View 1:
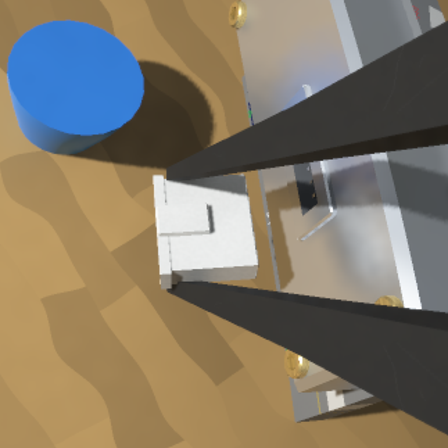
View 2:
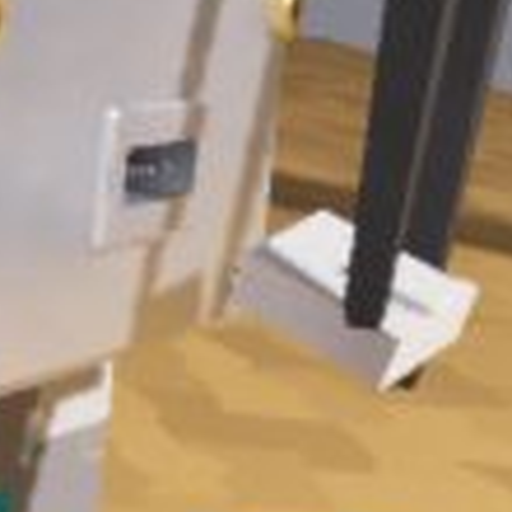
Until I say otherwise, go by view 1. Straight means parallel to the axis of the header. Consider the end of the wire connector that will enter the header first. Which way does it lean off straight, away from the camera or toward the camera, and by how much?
Toward the camera, 18.2°
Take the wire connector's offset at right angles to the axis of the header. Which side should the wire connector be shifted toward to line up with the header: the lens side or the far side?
the lens side
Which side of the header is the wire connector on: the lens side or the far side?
the far side
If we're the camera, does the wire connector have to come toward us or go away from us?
toward us
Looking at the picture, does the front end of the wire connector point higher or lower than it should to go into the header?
higher
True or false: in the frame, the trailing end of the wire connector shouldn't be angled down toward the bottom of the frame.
True
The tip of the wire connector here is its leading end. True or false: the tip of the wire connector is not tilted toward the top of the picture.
False
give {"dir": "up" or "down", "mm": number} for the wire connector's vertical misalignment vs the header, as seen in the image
{"dir": "down", "mm": 13.5}
